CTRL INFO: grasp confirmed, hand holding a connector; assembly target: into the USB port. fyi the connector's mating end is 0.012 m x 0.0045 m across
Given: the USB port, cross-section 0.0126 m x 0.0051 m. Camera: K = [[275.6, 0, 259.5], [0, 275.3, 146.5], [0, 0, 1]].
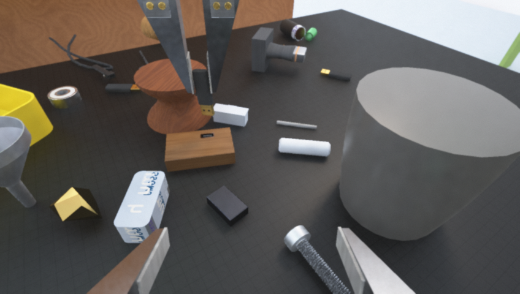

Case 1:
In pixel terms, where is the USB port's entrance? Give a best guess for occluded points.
[207, 135]
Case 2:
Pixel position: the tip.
[208, 114]
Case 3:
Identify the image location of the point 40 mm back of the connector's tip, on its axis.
[200, 75]
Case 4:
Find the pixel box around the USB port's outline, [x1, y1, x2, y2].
[201, 133, 213, 137]
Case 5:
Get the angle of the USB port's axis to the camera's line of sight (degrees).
51°
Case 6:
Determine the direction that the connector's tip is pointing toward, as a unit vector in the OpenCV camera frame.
[0.07, 0.80, 0.60]
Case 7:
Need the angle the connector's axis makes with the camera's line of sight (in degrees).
62°
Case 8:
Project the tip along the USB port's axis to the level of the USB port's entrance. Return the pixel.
[210, 134]
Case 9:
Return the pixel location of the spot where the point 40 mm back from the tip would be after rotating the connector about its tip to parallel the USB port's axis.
[203, 77]
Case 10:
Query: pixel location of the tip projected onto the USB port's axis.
[204, 115]
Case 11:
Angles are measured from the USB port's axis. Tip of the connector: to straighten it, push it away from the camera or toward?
Away
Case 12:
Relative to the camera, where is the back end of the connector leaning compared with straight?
Away from the camera
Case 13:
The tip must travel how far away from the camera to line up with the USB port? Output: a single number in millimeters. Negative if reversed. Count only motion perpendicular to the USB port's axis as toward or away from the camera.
-1.6
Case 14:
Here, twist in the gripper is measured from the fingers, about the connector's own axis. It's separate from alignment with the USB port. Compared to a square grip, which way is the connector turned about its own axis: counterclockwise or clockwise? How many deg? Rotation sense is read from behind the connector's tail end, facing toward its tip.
Can't tell exactly from this view: probably between 28° clockwise and 5° counterclockwise. A closer look or another angle would help.
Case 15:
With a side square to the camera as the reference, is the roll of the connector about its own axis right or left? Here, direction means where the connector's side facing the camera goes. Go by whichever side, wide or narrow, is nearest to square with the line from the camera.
left
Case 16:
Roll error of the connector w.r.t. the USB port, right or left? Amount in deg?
Can't tell exactly from this view: probably between 34° left and 2° left. I'd look again from closer, or from another side.
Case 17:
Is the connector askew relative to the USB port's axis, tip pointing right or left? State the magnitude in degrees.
right, 4°
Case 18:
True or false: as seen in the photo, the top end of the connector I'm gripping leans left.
True
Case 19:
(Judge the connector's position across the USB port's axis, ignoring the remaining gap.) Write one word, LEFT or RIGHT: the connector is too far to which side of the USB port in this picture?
RIGHT
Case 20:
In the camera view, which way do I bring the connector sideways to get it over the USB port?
To the left
